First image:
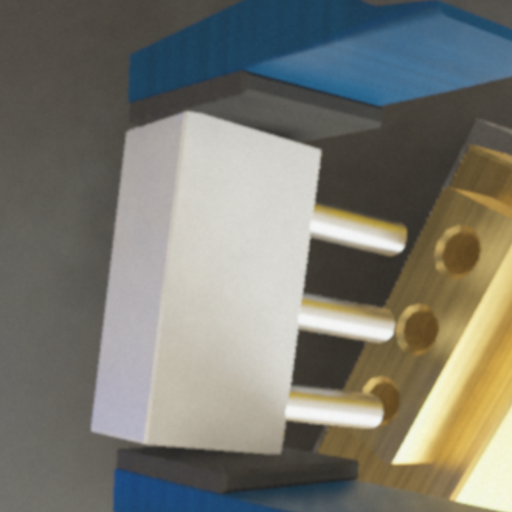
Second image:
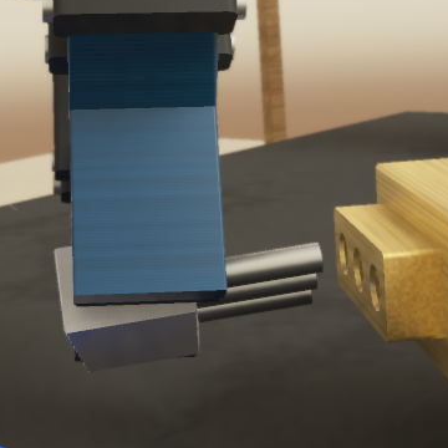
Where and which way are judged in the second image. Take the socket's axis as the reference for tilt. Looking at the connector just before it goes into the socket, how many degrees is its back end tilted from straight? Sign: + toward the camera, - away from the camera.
-3°
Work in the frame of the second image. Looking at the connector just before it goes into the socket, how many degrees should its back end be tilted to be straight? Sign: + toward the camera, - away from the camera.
+3°
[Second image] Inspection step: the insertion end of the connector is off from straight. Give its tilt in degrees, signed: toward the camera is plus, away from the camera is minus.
3°
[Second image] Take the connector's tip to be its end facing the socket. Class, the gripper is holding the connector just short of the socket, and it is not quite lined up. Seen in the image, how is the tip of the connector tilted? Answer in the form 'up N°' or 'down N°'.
up 5°
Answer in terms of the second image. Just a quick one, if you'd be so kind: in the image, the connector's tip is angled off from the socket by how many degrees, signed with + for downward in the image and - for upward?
-5°
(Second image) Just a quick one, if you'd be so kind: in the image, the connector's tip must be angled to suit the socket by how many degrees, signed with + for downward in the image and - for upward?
+5°
